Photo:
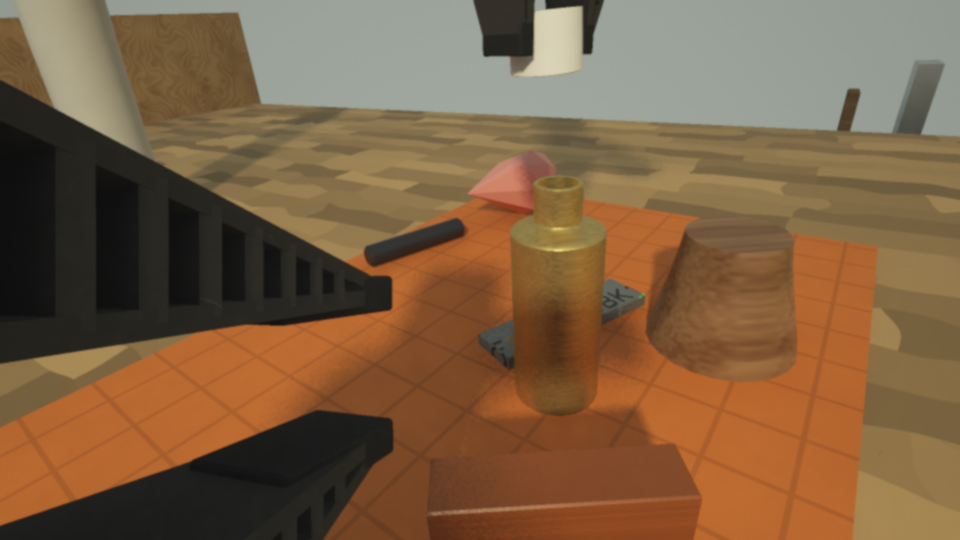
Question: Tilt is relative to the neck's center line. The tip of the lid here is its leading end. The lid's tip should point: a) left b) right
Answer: a

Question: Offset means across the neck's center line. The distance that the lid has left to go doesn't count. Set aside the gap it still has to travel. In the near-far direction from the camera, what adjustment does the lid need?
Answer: Move it nearer the camera.

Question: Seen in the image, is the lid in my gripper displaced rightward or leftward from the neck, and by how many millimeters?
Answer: Leftward, 5 mm

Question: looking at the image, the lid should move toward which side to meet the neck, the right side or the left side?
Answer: the right side

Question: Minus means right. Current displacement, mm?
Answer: 5 mm
